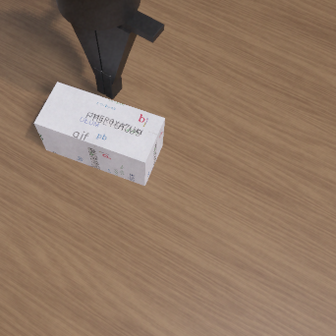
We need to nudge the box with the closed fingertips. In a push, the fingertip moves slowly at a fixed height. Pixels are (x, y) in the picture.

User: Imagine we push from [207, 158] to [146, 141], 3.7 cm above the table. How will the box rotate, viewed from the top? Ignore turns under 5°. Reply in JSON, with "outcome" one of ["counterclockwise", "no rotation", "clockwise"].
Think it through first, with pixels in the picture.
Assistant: In the picture, it goes mostly left.
The center of mass is at [102, 135]. Projected to the push's height, it's at [100, 127].
The push's line passes through the center of mass.
Pushing left, through the center of mass, slides it with almost no turn.
Answer: {"outcome": "no rotation"}
